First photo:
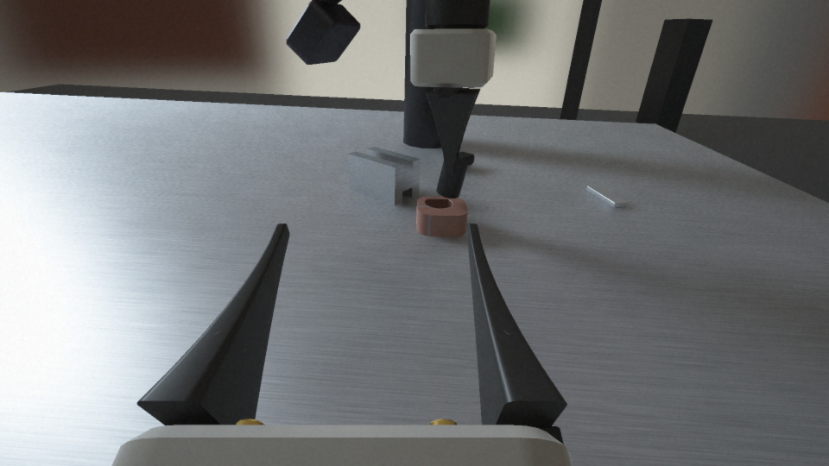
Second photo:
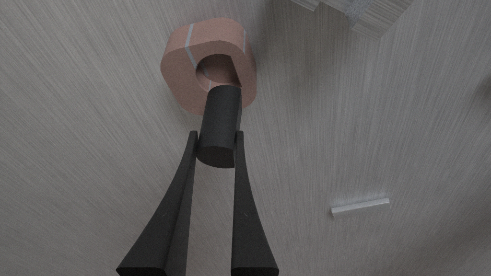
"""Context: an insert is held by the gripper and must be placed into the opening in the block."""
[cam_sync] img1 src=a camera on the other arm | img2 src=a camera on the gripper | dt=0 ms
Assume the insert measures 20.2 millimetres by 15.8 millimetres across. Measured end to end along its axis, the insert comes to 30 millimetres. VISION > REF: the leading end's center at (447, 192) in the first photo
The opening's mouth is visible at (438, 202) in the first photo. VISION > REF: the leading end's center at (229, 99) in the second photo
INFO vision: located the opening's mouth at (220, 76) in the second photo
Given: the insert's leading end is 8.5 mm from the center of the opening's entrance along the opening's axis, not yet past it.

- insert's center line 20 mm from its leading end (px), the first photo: (453, 171)
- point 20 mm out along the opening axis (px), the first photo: (440, 180)
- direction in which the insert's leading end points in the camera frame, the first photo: [-0.19, 0.81, 0.55]
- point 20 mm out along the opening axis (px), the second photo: (217, 106)
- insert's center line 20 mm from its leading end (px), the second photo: (223, 136)
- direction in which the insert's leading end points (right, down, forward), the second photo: [0.10, -0.86, 0.50]
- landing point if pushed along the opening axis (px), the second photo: (230, 87)
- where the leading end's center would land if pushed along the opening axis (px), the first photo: (447, 201)
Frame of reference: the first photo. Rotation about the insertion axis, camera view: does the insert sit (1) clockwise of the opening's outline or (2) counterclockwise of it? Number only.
1
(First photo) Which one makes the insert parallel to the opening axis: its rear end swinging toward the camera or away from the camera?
away
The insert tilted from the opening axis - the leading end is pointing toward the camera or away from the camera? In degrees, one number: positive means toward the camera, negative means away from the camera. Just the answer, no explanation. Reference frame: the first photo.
-6
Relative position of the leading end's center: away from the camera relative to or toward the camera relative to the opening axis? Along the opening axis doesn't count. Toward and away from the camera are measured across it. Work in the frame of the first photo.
away
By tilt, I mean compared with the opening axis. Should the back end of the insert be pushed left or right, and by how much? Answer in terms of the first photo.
Left, 10°
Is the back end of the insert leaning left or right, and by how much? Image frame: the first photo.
Right, 10°
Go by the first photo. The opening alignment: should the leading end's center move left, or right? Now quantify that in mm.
7.0 mm left
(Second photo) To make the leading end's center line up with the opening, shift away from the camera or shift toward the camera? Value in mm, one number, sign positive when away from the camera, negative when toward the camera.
-5.9
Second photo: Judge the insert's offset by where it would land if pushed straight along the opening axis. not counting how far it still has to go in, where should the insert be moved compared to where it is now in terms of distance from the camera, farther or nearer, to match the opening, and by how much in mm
nearer, 5.9 mm
